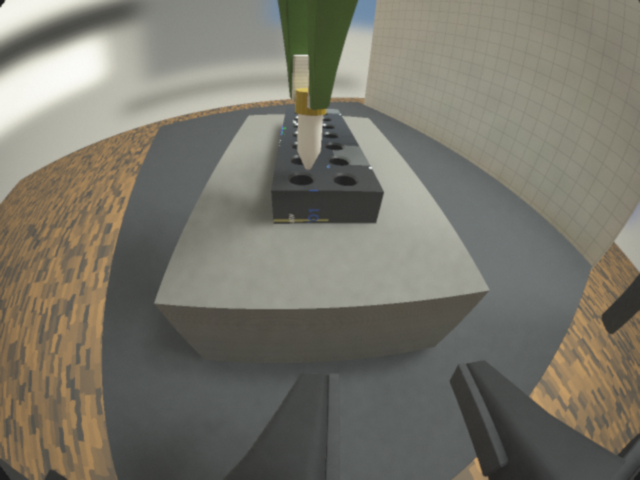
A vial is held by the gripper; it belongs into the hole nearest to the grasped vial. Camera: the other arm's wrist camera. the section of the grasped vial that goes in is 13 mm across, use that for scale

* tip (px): [308, 168]
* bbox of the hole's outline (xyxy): [290, 172, 313, 184]
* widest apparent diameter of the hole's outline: 23 px
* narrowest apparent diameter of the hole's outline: 11 px
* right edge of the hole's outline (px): [313, 178]
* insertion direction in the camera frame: [-0.07, 0.73, 0.68]
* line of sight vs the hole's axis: 60°
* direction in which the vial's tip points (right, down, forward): [-0.07, 0.73, 0.68]
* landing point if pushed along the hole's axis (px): [307, 177]
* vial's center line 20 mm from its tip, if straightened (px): [309, 136]
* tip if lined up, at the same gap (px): [301, 169]

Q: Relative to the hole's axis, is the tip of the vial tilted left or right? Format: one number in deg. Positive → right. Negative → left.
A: 0

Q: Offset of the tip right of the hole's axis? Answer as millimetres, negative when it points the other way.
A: 3.6
